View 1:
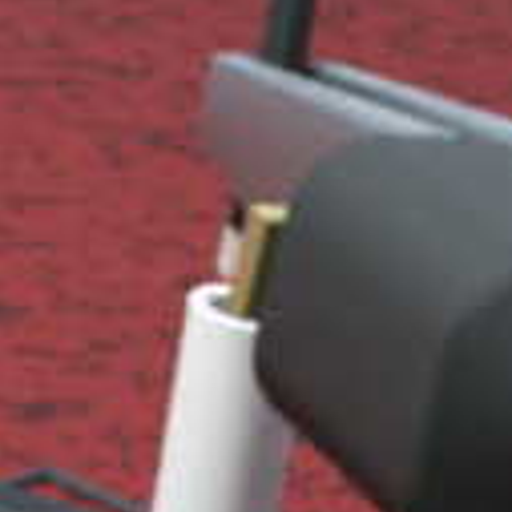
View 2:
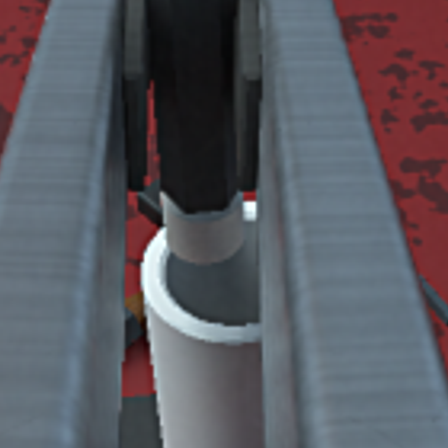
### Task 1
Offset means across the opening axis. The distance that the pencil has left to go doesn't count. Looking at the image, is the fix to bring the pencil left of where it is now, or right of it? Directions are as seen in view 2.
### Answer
The fix is to bring it right.
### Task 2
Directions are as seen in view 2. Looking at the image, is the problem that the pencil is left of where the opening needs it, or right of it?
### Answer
It's left of it.
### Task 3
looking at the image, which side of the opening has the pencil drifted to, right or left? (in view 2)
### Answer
left
